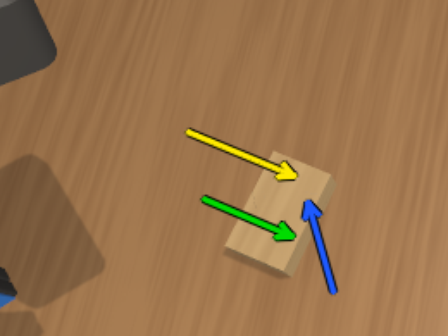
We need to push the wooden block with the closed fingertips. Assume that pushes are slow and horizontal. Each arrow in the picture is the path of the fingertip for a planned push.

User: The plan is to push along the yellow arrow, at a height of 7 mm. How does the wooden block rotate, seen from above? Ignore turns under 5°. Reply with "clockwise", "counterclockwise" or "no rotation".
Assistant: clockwise
